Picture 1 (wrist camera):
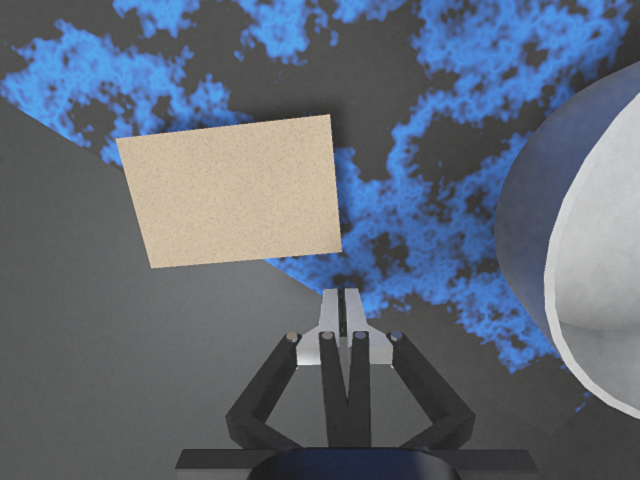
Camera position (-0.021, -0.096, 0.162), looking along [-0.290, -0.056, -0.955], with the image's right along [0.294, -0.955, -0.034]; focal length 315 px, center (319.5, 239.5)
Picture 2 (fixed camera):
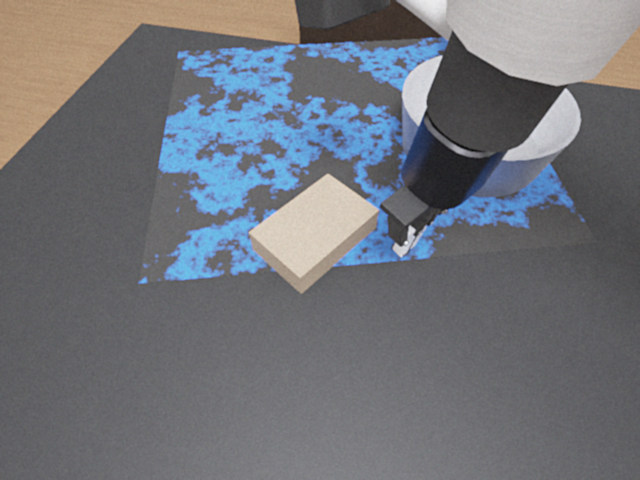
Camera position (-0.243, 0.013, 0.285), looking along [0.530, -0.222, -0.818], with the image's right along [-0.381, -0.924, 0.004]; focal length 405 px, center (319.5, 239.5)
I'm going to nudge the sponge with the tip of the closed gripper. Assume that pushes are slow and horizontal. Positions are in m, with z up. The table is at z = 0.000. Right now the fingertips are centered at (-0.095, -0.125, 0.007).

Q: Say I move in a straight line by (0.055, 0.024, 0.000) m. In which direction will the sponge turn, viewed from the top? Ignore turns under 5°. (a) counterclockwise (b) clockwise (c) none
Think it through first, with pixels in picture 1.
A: The push goes from (341, 296) to (330, 185).
In picture 1, it goes mostly up.
The center of mass is at (241, 193).
The push's line passes right of the center of mass.
Pushing up, right of the center of mass, turns it counterclockwise.
Answer: a
